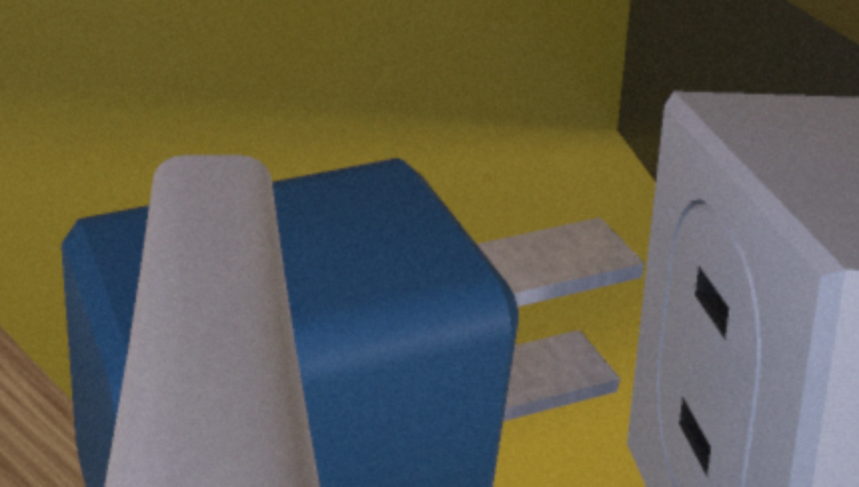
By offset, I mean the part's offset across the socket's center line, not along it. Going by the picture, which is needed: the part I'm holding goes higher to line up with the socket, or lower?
lower
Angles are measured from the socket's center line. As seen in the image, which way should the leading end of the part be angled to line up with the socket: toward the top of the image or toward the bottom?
bottom
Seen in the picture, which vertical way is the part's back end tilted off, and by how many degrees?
Down, 14°
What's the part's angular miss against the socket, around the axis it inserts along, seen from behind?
14 degrees clockwise
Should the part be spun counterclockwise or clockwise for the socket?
Counterclockwise
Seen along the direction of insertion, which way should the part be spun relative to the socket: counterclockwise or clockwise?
It should be spun counterclockwise.
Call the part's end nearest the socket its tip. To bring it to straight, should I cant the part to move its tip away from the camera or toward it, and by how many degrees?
Tip toward the camera, 16°
